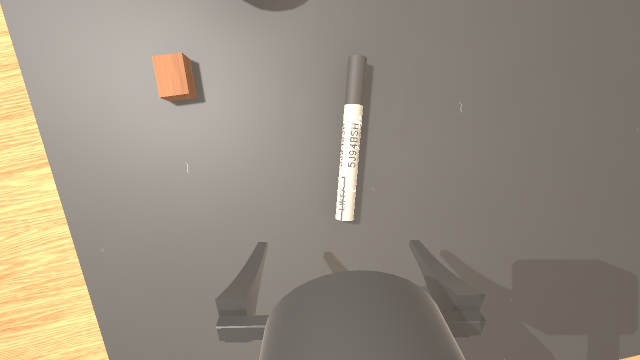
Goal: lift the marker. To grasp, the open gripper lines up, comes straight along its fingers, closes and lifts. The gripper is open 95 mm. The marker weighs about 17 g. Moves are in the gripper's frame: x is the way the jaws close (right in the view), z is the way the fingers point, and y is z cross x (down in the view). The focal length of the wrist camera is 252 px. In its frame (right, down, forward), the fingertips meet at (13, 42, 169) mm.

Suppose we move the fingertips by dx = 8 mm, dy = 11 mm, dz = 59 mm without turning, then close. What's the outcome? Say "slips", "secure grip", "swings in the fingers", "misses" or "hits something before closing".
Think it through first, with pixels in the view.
Open fingertips: (288, 211) and (393, 210)
Their height above the table: 7 mm
Way in: clear.
The fingers overlap it by 11 mm from their tips.
Width at the pads: 16 mm
Once gripped, the pads press on it about 5° from head-on.
Weight: about 17 g
Center of mass: (350, 140)
The pads can hold that.
Answer: secure grip

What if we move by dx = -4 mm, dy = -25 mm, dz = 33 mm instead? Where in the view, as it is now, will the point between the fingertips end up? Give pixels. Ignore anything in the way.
(330, 187)
